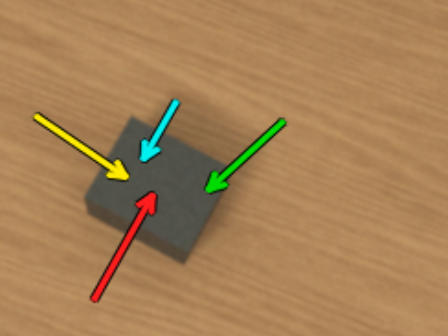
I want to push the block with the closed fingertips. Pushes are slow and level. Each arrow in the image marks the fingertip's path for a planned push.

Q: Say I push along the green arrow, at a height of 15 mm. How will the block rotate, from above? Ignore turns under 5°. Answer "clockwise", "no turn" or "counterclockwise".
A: clockwise
